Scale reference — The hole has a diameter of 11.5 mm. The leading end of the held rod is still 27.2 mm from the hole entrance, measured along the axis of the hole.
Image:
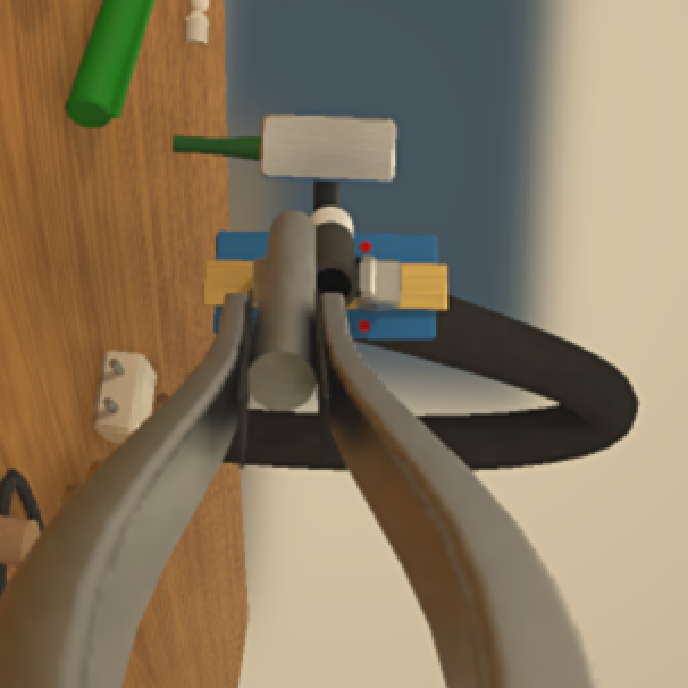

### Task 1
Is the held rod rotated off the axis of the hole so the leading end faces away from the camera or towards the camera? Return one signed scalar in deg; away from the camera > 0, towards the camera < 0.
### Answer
1.3
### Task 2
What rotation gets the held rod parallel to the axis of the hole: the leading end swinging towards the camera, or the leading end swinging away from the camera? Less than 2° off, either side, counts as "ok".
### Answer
ok
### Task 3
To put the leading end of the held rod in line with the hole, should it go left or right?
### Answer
Right
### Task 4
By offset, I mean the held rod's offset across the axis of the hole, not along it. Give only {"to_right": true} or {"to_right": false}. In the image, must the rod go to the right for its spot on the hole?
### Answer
{"to_right": true}
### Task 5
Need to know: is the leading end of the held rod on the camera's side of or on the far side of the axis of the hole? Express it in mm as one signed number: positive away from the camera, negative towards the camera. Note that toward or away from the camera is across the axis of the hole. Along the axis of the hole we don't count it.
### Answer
-25.9
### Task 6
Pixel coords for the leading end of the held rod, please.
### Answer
(292,232)
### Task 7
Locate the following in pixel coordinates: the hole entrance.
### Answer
(331,286)
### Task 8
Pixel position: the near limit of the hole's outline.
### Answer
(332,267)
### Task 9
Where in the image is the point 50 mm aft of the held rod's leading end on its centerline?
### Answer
(286,316)
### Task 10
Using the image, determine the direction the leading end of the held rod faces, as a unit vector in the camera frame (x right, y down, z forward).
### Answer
[0.00, -0.22, 0.97]
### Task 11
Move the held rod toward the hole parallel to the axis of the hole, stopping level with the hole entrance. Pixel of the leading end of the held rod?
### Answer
(296,198)
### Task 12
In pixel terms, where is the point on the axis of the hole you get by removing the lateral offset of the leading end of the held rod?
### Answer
(332,329)
